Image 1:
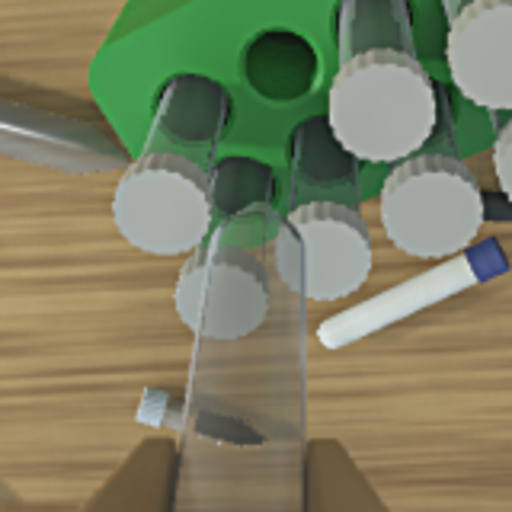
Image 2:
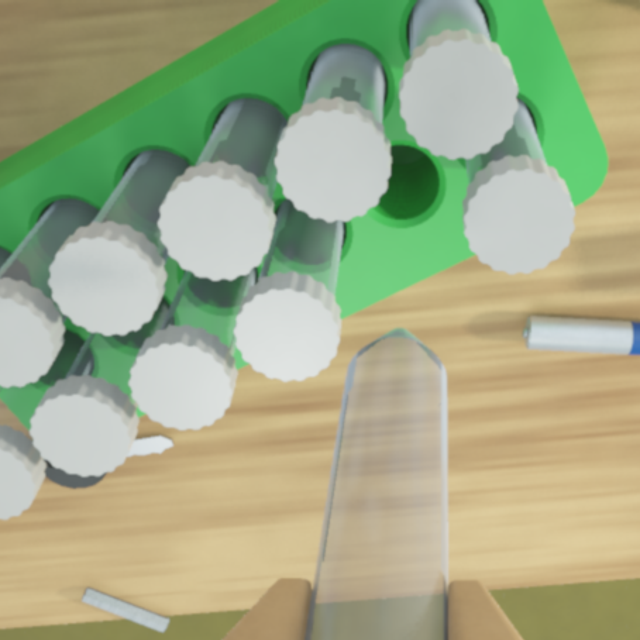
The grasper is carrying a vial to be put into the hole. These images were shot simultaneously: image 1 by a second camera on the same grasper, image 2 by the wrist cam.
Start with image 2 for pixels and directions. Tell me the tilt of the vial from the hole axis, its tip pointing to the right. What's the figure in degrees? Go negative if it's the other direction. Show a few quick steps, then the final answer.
Tip at [399, 338]
50 mm back along its center line: [386, 512]
If it were straight, that would be at [397, 509]
The difference has a component of 11.3 px to the left
At about 7.23 px/mm, that's 11.3 / 7.23 = 1.6 mm
Its rear end leans asin(1.6 / 50) = 2° that way, so its tip points to the right
Final answer: 2

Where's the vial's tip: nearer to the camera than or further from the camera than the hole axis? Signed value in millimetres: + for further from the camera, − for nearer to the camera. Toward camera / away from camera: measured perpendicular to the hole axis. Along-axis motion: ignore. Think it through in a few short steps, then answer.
Image 2: tip at [399, 338], hole at [400, 185]
Image 1: tip at [260, 211], hole at [280, 68]
Let g be the gap along the axis, d the offset away from image 2's camera, and s the offset to the right in image 2
s ≈ 0.1 mm
In image 2 it looks 26.7 mm out along the axis: 0.34 g + 0.94 d = 26.7
In image 1 it looks 26.4 mm out along the axis: 0.36 g - 0.93 d + 0.1 s = 26.4
Solving: g = 75.8 mm, d = 1.0 mm
Final answer: 1.0

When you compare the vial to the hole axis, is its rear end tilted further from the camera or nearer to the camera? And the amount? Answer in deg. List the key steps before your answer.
If it were straight, the vial would be seen about 28° from end-on
It's seen about 29° from end-on
Its rear end leans 29 - 28 = 1° further from the camera, so its tip points nearer to the camera
Final answer: further, 1 degree

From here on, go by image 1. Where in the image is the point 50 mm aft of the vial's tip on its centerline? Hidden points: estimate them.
[248, 378]

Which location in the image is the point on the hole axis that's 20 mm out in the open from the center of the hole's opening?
[276, 99]

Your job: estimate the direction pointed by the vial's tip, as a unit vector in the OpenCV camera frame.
[0.01, -0.55, 0.83]

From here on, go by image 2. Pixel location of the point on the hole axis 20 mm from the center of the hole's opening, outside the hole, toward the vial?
[400, 216]

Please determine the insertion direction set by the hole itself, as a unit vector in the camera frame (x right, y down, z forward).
[-0.02, -0.55, 0.84]

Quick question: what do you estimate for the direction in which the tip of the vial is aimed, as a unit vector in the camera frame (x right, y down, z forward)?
[0.01, -0.55, 0.83]

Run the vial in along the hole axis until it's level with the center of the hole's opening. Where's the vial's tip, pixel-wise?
[401, 190]

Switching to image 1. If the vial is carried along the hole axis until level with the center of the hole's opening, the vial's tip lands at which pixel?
[280, 64]
